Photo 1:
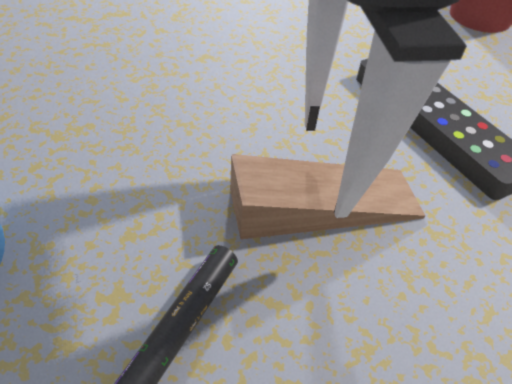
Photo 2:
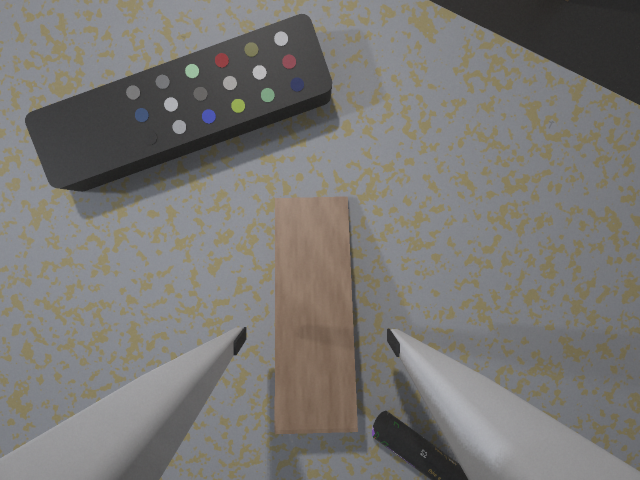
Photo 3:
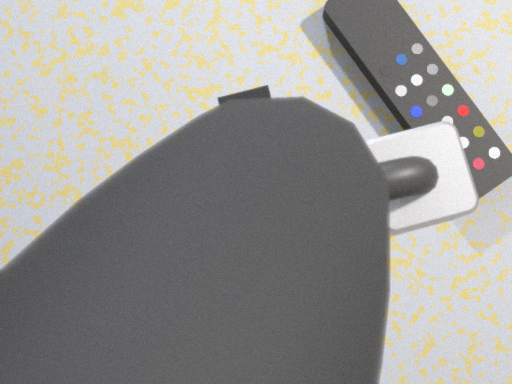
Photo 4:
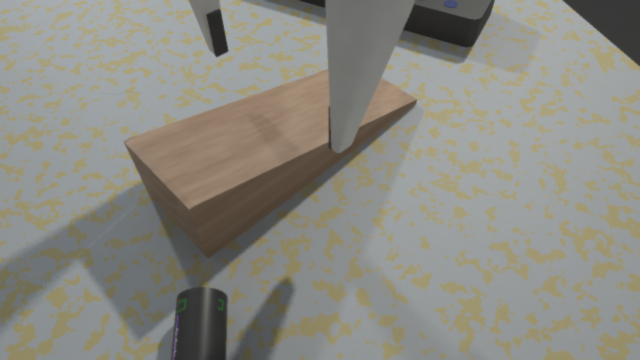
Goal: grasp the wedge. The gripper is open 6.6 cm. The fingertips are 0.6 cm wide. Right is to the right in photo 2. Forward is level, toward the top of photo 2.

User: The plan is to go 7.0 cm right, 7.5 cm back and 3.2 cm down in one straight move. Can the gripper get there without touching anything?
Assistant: No.
